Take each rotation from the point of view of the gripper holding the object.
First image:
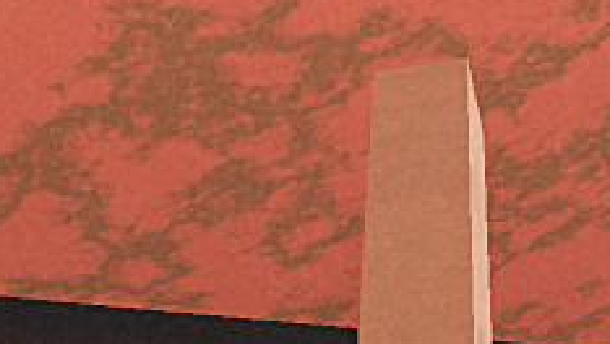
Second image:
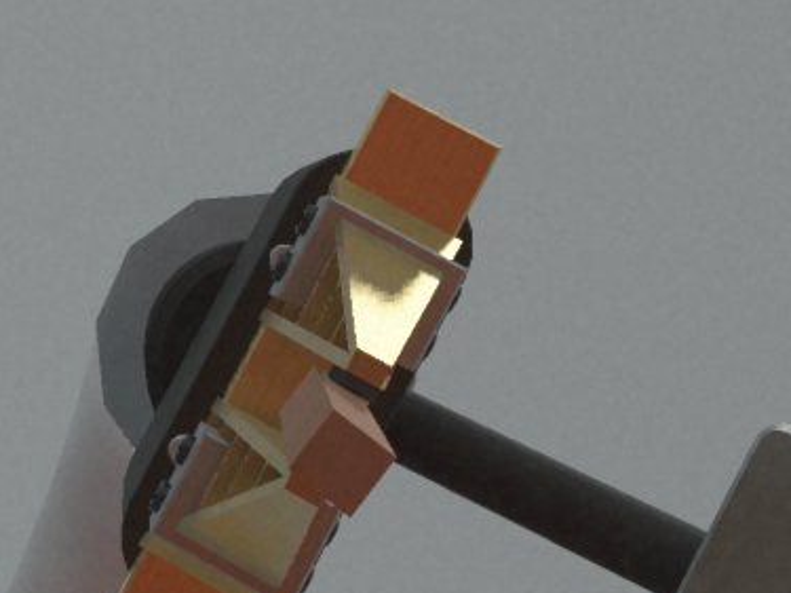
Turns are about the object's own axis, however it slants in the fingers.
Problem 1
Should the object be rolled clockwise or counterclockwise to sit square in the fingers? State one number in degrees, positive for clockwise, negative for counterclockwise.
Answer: 9.0
